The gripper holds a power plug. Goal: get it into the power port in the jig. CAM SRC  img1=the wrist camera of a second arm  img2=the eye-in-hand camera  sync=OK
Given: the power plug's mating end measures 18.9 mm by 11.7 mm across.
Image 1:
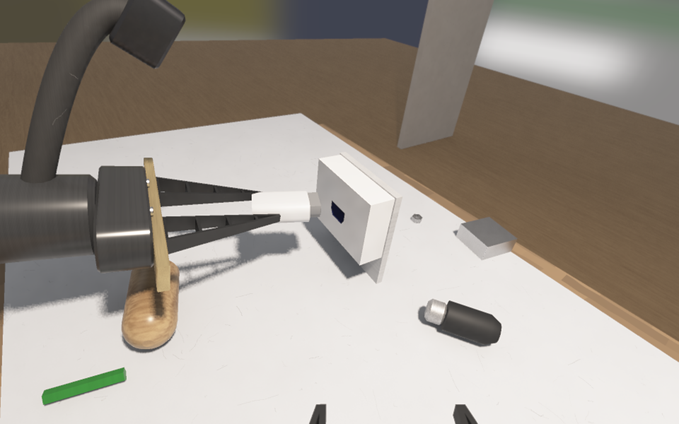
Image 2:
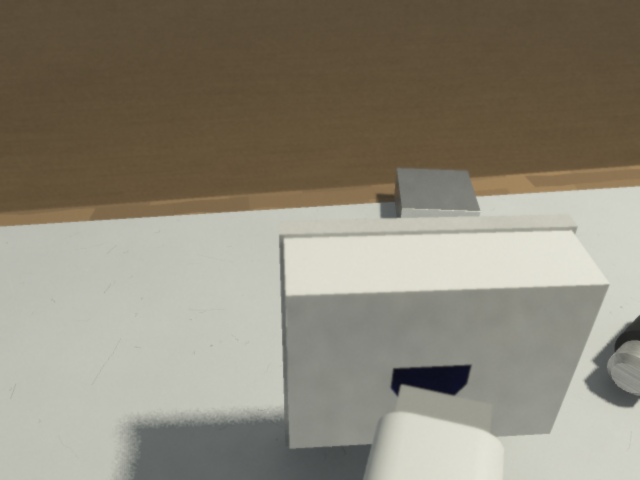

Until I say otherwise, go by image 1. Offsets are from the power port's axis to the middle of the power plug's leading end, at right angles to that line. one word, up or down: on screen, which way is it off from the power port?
up
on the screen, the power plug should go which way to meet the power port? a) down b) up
a
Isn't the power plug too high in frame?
Yes
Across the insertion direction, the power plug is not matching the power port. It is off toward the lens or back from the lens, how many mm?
Toward the lens, 5 mm.
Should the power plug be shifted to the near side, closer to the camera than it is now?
No
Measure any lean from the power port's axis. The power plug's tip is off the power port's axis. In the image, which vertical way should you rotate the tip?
Up
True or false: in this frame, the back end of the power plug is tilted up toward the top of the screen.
True
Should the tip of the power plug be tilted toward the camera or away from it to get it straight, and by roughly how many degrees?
Away from the camera, 16°
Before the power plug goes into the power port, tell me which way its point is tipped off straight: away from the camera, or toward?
Toward
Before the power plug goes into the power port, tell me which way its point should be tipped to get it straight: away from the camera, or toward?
Away
